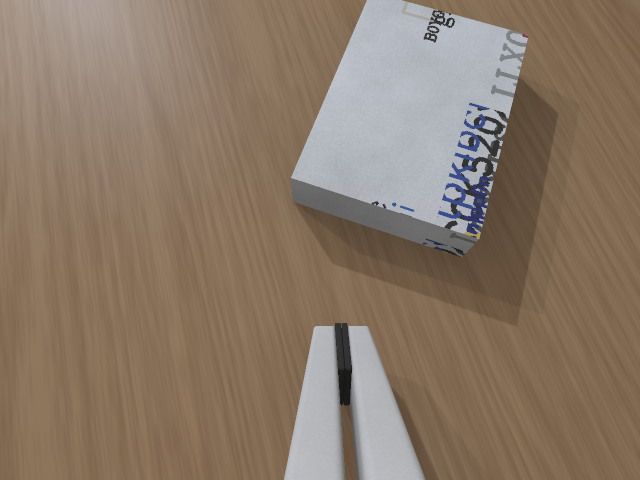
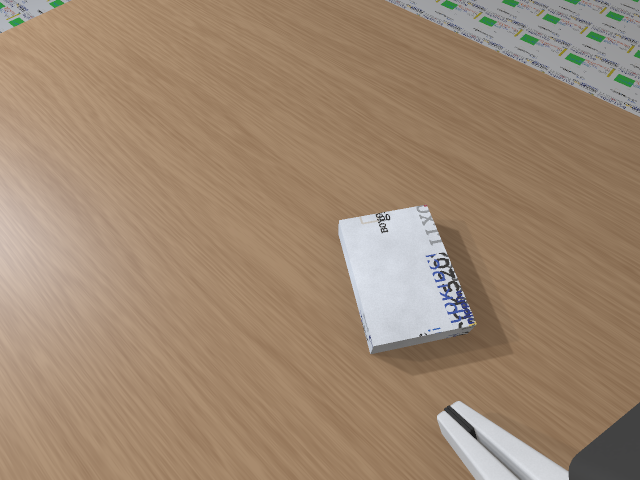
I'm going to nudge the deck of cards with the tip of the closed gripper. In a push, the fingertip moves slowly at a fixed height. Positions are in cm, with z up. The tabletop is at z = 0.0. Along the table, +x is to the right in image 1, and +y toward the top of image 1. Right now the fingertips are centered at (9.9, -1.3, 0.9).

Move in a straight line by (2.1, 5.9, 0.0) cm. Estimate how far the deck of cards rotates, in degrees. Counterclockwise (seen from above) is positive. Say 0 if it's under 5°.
0
